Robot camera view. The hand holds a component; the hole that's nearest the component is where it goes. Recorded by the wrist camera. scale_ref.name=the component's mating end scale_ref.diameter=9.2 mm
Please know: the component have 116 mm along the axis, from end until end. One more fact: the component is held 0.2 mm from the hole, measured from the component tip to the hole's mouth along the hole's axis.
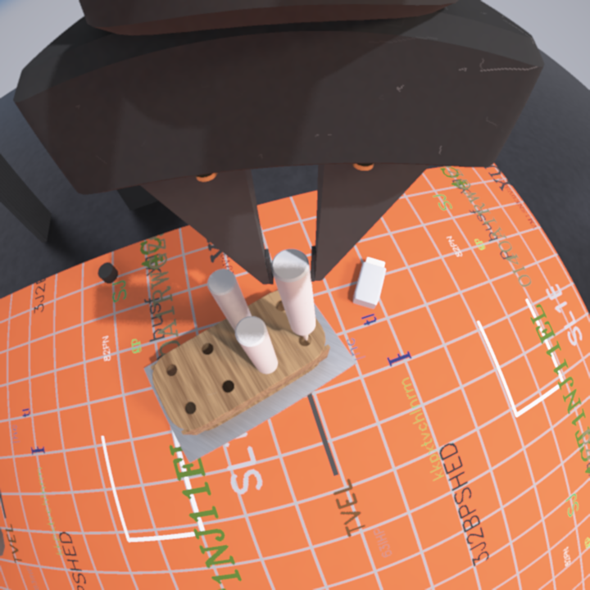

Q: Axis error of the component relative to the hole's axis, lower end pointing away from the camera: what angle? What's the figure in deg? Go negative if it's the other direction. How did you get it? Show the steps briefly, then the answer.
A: If it were straight, the component would be seen about 16° from end-on
It's seen about 16° from end-on
Its top leans 16 - 16 = 0°
So: 0

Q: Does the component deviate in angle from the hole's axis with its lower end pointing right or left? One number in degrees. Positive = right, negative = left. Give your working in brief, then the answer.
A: Lower end at (306, 339)
50 mm back along its center line: (301, 316)
If it were straight, that would be at (307, 316)
The difference has a component of 5.7 px left
At about 1.63 px/mm, that's 5.7 / 1.63 = 3.5 mm
Its top leans asin(3.5 / 50) = 4° that way, so its lower end points right
So: 4

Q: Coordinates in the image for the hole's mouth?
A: (305, 340)

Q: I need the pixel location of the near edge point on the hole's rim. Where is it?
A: (304, 346)

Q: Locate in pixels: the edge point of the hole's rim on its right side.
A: (311, 340)

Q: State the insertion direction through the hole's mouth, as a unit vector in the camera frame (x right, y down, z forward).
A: [0.02, 0.41, 0.91]

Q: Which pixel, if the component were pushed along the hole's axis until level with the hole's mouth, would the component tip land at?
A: (306, 339)
